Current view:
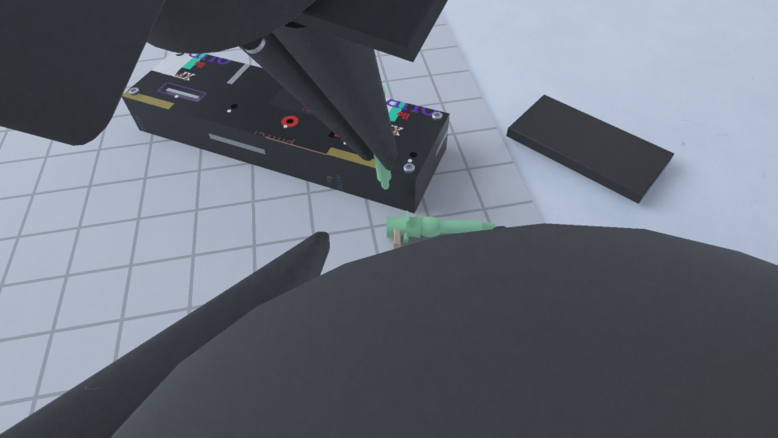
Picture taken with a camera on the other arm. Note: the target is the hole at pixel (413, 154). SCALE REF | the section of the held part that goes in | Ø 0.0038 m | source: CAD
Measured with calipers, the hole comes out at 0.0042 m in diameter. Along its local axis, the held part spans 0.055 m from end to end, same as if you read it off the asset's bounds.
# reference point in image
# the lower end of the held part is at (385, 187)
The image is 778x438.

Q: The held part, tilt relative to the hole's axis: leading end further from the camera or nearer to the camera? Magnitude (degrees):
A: nearer, 4°

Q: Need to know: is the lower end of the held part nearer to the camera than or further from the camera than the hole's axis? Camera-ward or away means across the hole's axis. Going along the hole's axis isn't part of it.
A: nearer

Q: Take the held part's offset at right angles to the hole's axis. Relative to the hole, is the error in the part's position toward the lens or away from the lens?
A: Toward the lens

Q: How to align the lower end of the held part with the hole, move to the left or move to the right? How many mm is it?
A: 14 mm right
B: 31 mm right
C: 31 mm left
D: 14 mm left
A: A

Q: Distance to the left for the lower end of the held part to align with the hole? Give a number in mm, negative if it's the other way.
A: -14
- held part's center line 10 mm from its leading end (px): (383, 172)
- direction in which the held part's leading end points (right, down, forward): [0.10, 0.68, 0.73]
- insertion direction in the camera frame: [0.02, 0.63, 0.78]
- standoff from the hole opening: 0 mm
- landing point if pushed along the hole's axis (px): (385, 188)
